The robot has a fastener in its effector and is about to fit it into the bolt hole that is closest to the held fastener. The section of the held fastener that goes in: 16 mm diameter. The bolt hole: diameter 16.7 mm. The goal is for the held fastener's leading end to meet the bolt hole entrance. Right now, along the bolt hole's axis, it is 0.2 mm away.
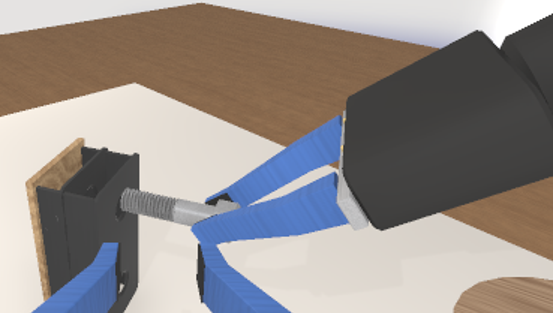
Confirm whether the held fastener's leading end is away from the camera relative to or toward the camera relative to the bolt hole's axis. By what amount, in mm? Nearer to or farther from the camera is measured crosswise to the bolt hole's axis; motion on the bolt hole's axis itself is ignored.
Hard to tell from this view: probably between 7.0 mm toward and 6.0 mm away. A closer look or another angle would help.

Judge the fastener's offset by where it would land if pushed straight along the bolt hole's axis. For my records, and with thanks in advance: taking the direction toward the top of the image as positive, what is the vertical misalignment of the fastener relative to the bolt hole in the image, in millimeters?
+5.3 mm
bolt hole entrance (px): (122, 206)
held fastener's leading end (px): (124, 199)
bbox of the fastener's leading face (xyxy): [120, 188, 129, 209]
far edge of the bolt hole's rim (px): (126, 207)
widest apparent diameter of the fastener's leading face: 22 px
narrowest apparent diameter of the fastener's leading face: 7 px
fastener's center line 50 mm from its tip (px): (199, 215)
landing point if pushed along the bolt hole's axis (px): (124, 199)
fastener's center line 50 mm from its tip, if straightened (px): (199, 215)
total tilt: 0.0°
